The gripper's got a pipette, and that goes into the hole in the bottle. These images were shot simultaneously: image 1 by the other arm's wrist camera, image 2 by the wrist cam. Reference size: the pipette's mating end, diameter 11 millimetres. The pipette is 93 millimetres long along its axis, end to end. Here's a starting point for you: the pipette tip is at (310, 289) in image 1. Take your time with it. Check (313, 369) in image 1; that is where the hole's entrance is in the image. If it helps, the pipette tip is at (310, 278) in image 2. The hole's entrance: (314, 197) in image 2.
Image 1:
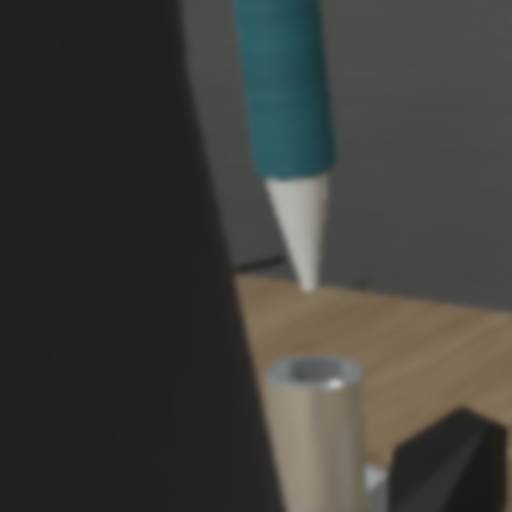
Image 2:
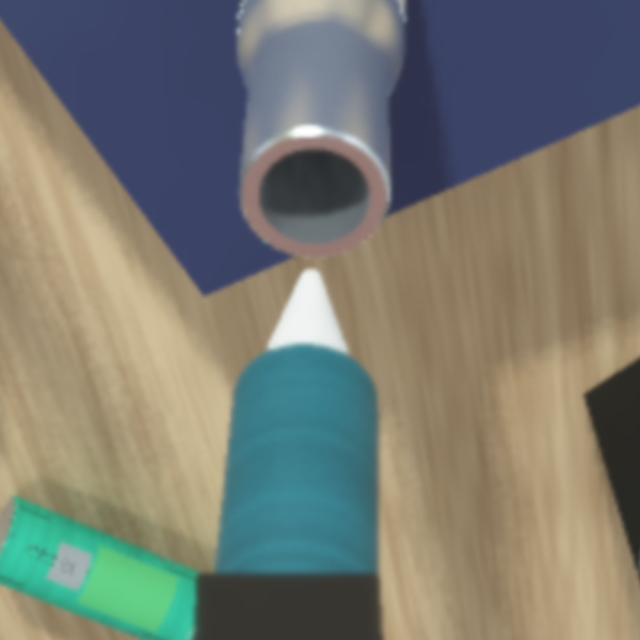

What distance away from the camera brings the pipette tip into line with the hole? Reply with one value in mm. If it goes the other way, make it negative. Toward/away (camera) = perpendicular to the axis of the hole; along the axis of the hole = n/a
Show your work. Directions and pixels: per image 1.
Image 1: tip at (310, 289), hole at (313, 369)
Image 2: tip at (310, 278), hole at (314, 197)
Let g be the gap along the axis, d the offset away from image 1's camera, and s the offset to the right in image 1
s ≈ 0.0 mm
In image 1 it looks 13.8 mm out along the axis: 0.95 g + 0.32 d = 13.8
In image 2 it looks 0.0 mm across the axis (right is positive): 0.71 d - 0.7 s = 0.0
Solving: g = 14.5 mm, d = 0.0 mm
Answer: 0.0

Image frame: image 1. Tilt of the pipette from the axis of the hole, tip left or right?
Right

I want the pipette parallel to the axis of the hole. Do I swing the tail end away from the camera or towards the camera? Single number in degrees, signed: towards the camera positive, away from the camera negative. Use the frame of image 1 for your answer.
-4
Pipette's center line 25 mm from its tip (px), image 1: (294, 150)
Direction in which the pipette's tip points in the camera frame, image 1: [0.16, 0.94, 0.29]
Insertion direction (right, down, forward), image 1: [0.08, 0.97, 0.23]
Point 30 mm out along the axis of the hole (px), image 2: (306, 374)
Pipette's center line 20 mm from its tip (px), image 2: (305, 389)
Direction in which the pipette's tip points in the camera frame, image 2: [0.04, -0.70, 0.71]
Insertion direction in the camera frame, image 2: [0.04, -0.77, 0.63]
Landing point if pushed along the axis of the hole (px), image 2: (314, 197)
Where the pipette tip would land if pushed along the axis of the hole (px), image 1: (313, 369)

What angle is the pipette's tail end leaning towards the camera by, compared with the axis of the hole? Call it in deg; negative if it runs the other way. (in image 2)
6
